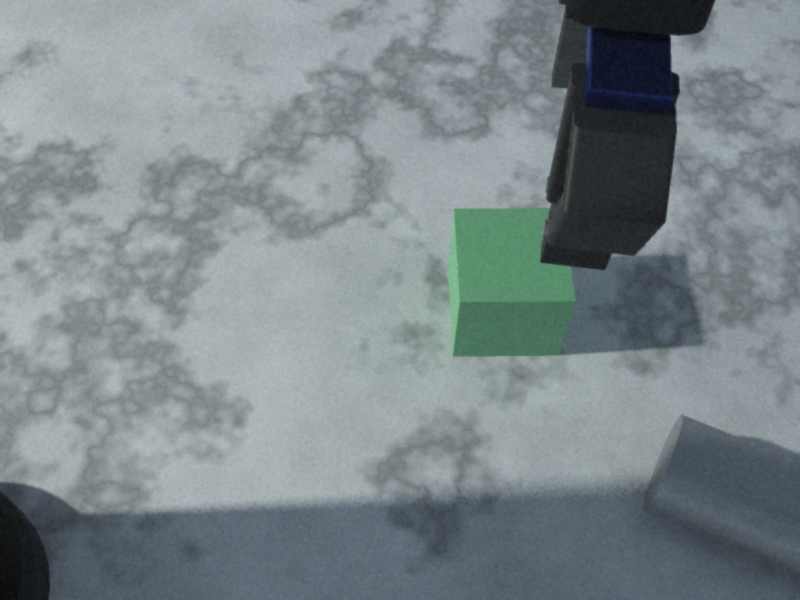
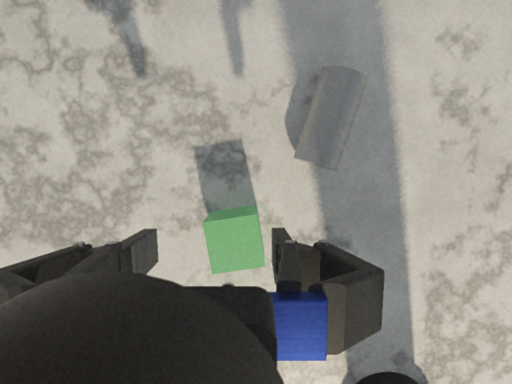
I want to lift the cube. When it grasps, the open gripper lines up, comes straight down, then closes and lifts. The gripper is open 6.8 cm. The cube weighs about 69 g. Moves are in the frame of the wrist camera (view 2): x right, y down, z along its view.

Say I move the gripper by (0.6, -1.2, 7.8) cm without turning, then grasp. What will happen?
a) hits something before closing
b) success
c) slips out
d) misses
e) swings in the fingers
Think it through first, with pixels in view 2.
Open fingertips: (197, 214) and (273, 213)
Their height above the table: 1.0 cm
Way in: clear.
The fingers overlap it by 3.3 cm from their tips.
Width at the pads: 4.4 cm
Once gripped, the pads press on it head-on.
Weight: about 69 g
Center of mass: (236, 236), 1.8 cm horizontally from the middle of where it's gripped
The pads can hold that.
Answer: b

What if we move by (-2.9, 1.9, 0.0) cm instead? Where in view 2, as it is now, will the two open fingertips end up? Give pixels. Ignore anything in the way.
(109, 277) and (223, 276)

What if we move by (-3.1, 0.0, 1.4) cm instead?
(117, 240) and (221, 240)

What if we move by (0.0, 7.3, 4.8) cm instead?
(180, 327) and (267, 326)

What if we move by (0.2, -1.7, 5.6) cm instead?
(186, 209) and (270, 209)

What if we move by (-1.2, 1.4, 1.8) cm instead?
(150, 261) and (252, 260)

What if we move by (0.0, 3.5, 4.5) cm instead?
(179, 278) and (268, 278)

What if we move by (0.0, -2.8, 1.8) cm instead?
(168, 197) and (269, 196)

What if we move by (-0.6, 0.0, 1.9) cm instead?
(159, 239) and (260, 238)
